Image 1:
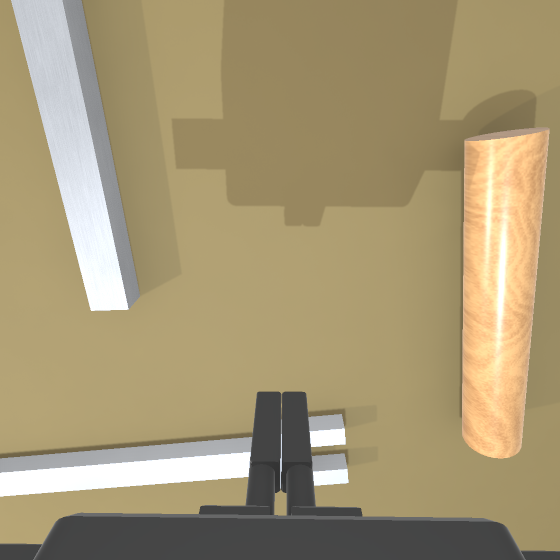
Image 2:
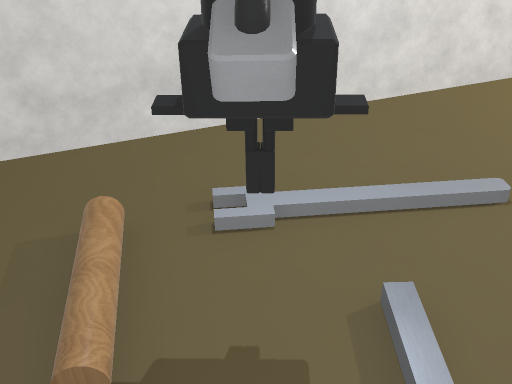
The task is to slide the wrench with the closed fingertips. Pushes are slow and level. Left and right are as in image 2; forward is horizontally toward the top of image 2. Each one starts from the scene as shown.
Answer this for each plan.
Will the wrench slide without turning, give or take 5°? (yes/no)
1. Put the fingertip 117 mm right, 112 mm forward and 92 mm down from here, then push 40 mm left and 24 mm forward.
yes
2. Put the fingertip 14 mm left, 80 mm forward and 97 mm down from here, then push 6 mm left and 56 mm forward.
no
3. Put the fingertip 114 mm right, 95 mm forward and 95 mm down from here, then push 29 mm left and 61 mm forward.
no
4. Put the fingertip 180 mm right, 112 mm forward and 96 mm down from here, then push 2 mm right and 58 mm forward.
no
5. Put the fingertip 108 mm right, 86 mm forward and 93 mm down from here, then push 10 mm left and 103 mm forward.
no
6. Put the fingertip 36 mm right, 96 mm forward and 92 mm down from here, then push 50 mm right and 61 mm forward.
no
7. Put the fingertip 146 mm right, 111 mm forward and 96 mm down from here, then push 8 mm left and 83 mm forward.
no
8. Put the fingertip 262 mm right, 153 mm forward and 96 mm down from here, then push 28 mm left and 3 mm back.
yes
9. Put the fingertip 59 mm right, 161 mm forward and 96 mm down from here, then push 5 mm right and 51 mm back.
no
